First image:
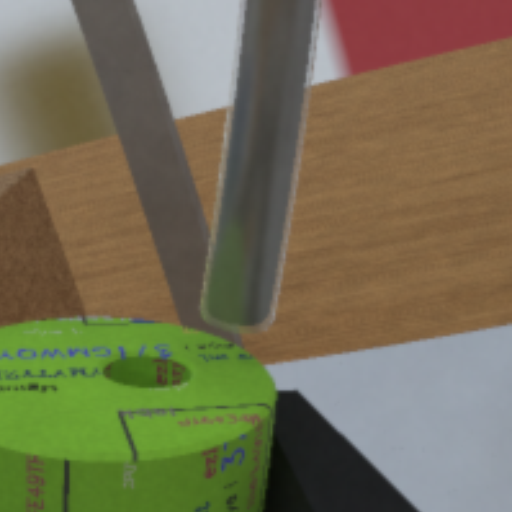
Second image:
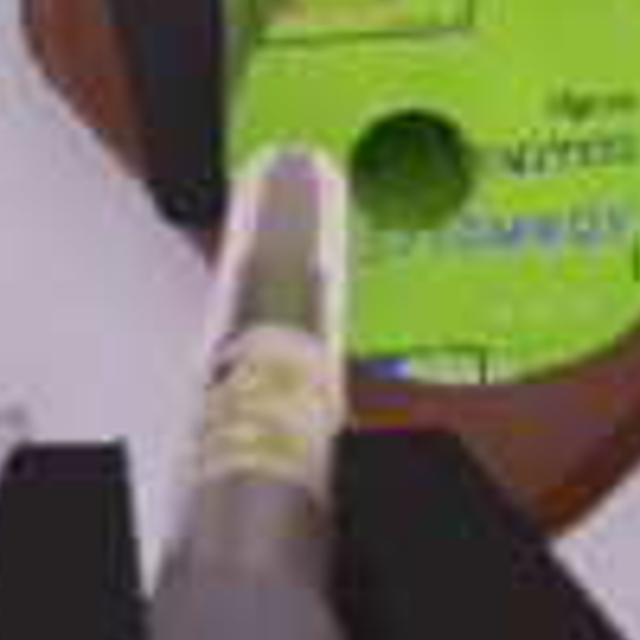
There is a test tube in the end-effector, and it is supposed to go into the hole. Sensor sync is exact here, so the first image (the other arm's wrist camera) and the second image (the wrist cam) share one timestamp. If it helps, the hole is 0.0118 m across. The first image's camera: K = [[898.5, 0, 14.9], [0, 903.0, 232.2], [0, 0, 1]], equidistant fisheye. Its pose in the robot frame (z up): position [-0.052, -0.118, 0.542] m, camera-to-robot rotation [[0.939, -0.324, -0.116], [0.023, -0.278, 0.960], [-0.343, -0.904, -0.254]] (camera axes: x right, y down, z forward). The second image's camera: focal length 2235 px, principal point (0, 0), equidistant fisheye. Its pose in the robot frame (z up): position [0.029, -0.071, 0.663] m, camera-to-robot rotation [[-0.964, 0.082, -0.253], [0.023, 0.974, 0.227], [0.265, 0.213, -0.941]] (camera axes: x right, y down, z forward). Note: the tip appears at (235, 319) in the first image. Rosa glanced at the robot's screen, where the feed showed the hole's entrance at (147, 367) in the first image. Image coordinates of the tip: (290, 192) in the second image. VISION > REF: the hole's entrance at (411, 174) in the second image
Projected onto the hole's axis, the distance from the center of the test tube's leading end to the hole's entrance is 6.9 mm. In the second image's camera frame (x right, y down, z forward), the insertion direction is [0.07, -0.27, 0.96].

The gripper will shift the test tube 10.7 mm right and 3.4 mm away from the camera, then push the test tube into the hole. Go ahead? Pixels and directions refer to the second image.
No. Swing the test tube's tail end 3.7 degrees right and 4.6 degrees away from the camera, pivoting on its tip. Then make that move, and guide it straight in.
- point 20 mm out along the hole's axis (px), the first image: (153, 219)
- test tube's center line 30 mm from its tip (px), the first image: (270, 89)
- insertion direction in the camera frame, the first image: [0.01, 0.97, 0.24]
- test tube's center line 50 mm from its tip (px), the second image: (265, 411)
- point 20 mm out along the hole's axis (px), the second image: (435, 258)
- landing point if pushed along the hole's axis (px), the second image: (287, 165)
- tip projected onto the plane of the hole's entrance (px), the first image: (232, 369)
